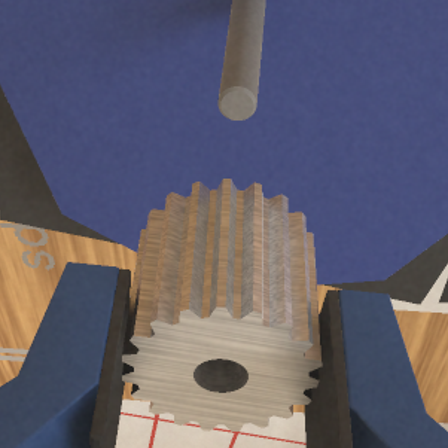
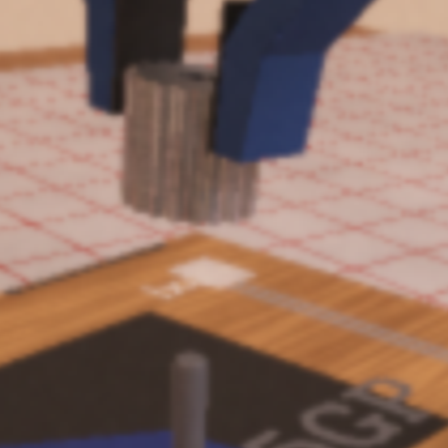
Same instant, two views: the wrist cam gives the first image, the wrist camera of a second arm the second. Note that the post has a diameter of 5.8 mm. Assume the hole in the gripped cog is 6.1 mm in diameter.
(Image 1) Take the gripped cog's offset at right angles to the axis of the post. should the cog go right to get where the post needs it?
no
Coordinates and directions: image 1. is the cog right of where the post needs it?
yes
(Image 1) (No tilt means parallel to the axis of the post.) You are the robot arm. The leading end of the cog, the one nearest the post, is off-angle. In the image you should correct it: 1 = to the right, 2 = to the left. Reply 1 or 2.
1
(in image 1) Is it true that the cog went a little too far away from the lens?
Yes
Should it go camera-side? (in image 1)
Yes.
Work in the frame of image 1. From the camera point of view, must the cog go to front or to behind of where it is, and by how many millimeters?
To front, 2.0 mm
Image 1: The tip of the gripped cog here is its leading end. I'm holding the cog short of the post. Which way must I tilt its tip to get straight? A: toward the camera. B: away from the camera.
A
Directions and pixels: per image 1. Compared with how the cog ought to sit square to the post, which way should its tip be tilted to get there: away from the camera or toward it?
Toward it
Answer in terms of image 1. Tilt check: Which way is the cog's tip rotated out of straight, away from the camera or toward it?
The tip is rotated 3° away from the camera.
